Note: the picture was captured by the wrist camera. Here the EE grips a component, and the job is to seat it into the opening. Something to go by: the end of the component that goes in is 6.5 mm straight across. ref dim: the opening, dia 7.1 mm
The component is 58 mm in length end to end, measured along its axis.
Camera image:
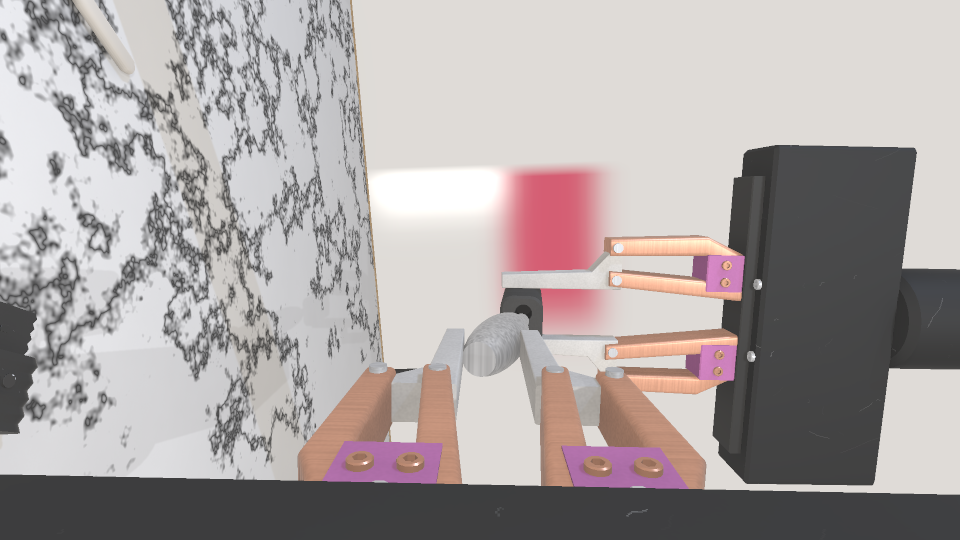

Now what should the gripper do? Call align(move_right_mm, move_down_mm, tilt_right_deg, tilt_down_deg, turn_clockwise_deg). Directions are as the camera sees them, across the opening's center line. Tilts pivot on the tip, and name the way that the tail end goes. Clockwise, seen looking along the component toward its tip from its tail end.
align(0.5, -2.4, 13, 0, 0)
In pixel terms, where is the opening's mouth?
[523, 313]
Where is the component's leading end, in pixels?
[521, 320]
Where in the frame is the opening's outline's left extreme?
[515, 313]
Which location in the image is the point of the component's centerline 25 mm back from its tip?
[506, 334]
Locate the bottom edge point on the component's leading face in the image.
[521, 328]
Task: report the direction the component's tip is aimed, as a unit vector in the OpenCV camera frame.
[0.31, -0.12, 0.94]
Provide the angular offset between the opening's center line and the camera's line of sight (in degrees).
12
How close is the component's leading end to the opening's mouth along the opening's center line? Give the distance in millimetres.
Unclear when looking along the axis: roughly 0 to 11 mm. A side view would settle it.
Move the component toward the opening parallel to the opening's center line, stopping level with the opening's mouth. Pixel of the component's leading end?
[522, 318]
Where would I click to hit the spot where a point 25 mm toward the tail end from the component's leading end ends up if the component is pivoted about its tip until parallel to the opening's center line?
[520, 335]
